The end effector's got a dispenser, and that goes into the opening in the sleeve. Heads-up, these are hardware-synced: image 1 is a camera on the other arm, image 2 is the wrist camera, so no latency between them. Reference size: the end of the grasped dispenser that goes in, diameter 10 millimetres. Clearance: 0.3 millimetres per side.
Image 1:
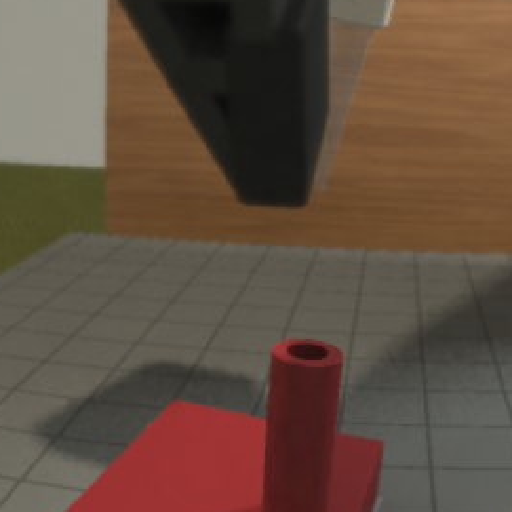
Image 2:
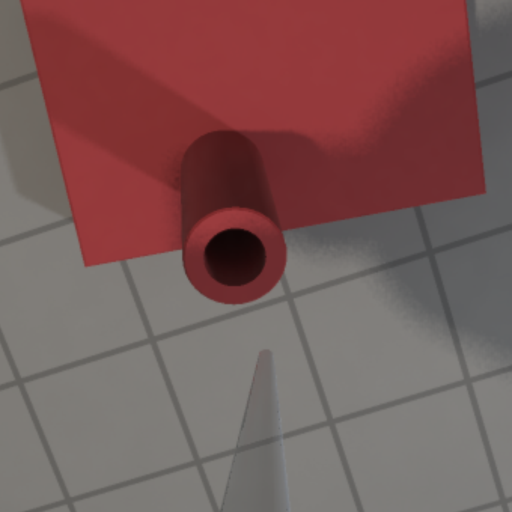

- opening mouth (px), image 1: (307, 351)
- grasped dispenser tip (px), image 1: (318, 191)
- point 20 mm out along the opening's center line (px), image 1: (314, 275)
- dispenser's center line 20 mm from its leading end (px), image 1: (334, 112)
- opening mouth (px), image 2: (234, 257)
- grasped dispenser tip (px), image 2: (266, 355)
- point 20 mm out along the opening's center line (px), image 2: (241, 305)
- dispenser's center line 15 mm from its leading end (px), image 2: (261, 426)
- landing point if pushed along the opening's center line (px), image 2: (247, 247)
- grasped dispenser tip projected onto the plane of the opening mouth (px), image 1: (304, 347)
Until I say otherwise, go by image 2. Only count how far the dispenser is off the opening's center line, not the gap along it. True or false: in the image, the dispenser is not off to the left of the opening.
True
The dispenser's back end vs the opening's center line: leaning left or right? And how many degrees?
8° left
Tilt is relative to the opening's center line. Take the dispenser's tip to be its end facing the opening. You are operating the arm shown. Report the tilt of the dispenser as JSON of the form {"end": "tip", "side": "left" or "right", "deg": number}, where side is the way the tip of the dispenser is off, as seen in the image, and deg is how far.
{"end": "tip", "side": "right", "deg": 8}
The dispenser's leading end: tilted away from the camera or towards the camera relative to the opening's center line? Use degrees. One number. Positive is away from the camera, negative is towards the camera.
-7
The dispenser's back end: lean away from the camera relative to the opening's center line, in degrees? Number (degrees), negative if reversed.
7
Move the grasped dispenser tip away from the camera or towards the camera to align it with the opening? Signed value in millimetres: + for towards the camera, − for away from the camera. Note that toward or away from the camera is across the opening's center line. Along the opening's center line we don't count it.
-1
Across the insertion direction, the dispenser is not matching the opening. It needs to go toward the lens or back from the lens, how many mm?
Back from the lens, 1 mm.
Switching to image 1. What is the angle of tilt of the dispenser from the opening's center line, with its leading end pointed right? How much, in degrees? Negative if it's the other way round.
-5
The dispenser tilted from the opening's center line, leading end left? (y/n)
yes
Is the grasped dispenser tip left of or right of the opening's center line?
left
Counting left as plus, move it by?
-1 mm
